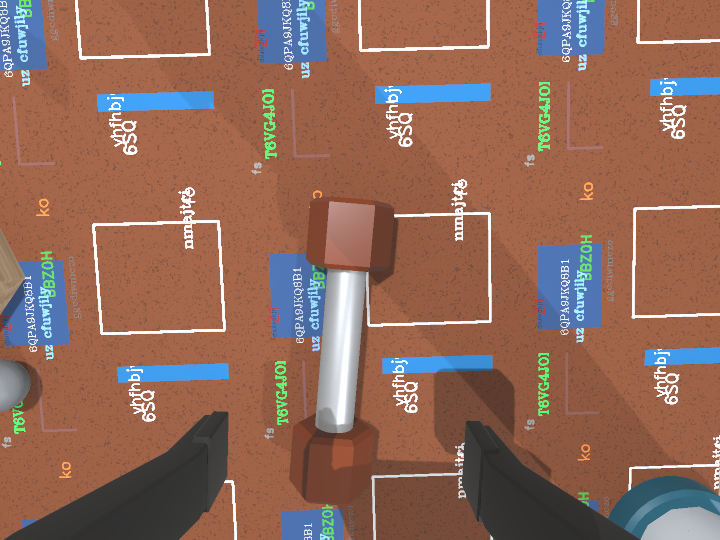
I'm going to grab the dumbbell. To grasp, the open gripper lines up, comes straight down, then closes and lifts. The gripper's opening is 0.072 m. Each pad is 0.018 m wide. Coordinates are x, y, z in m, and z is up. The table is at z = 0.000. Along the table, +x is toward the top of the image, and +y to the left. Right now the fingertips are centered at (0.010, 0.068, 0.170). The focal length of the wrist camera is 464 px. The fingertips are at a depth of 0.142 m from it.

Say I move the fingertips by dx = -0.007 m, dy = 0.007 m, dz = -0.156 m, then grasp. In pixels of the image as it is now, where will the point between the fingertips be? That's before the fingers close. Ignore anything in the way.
(339, 345)

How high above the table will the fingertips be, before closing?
0.013 m

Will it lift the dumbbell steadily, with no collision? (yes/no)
yes
